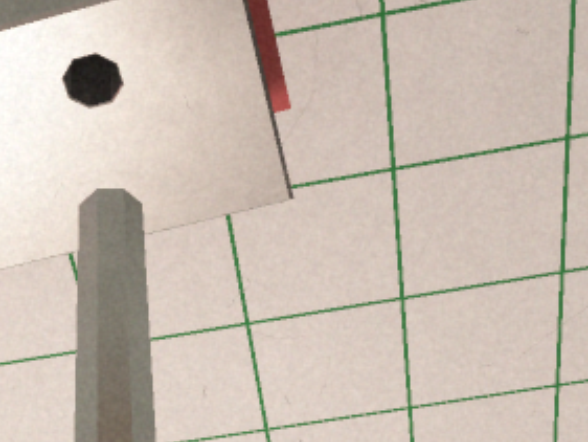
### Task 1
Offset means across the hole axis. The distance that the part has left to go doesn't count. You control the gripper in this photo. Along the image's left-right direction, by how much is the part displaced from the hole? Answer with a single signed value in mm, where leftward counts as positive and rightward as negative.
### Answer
-2.8 mm
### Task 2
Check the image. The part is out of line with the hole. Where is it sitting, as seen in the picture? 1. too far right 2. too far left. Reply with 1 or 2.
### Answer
1
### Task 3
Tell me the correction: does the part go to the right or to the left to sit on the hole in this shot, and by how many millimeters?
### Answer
To the left, 2.8 millimeters
